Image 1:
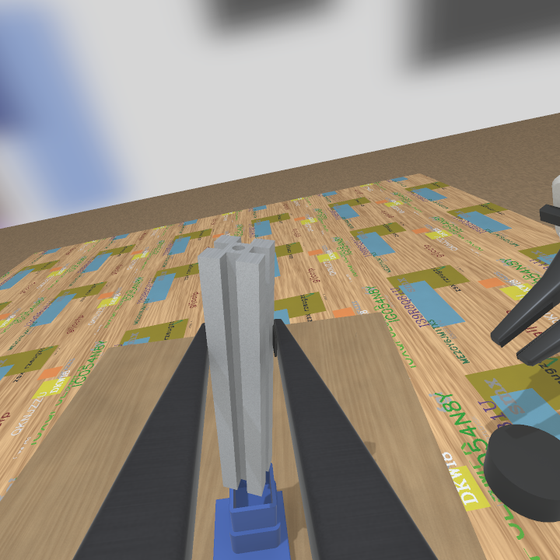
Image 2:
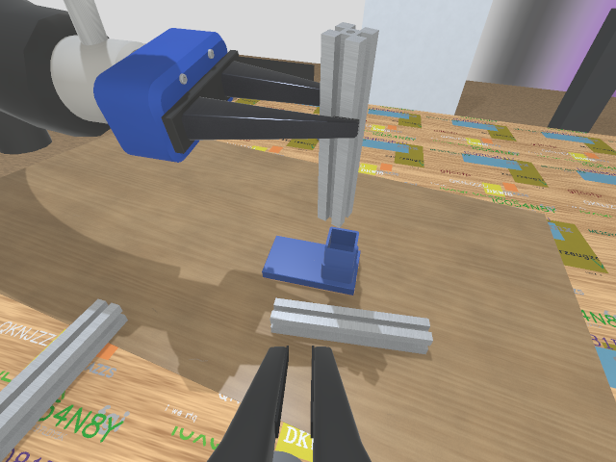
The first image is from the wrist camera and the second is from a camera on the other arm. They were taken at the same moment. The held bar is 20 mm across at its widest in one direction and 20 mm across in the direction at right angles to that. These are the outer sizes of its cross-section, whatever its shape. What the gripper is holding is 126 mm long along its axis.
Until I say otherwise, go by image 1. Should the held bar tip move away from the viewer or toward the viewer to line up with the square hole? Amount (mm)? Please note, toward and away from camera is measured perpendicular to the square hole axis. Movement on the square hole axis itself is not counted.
8.4 mm away
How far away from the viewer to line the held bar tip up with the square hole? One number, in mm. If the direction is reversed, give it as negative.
8.4
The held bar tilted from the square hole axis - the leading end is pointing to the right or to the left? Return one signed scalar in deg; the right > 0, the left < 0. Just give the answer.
-1
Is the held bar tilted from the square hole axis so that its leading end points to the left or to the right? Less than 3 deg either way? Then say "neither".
neither
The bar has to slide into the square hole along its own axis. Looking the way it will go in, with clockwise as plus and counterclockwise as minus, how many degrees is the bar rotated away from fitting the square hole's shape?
+21°
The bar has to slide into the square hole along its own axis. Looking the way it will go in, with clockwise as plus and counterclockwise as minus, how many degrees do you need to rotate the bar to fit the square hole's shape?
-21°
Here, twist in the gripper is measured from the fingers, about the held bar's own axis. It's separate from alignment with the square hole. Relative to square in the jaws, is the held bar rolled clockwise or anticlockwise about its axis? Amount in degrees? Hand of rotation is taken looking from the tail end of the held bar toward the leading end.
21 deg clockwise
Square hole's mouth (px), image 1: (252, 485)
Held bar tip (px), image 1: (248, 471)
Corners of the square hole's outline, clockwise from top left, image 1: (233, 469), (269, 465), (272, 503), (233, 508)
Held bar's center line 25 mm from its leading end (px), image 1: (247, 441)
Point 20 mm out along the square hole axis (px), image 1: (250, 465)
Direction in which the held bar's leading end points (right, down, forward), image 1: [-0.02, 0.87, 0.48]
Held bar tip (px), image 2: (335, 214)
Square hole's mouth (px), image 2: (342, 240)
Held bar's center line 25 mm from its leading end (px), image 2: (337, 191)
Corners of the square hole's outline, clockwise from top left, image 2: (332, 228), (356, 232), (353, 252), (327, 247)
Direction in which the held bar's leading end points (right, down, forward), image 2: [-0.01, 0.63, 0.77]
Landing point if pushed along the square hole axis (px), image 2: (332, 237)
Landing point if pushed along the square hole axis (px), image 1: (251, 501)
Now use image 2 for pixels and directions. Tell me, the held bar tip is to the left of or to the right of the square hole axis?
Left
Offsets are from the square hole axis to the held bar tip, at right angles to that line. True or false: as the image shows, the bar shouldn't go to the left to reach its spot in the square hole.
True
